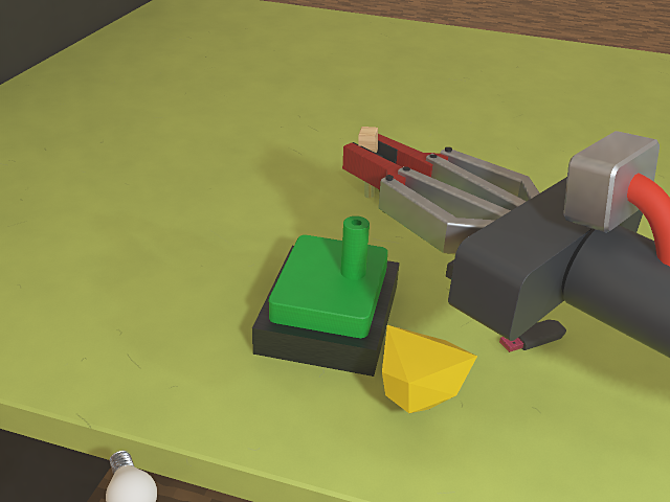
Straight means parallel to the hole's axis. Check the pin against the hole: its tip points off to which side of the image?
Right

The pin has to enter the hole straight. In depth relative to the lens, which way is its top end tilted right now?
Toward the lens

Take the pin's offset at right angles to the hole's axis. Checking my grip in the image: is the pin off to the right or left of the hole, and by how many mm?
Right, 7.2 mm

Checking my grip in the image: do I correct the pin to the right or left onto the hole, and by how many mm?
Left, 7.2 mm

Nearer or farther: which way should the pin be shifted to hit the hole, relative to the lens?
Nearer

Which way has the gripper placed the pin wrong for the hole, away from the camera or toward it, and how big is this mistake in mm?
Away from the camera, 5.8 mm.
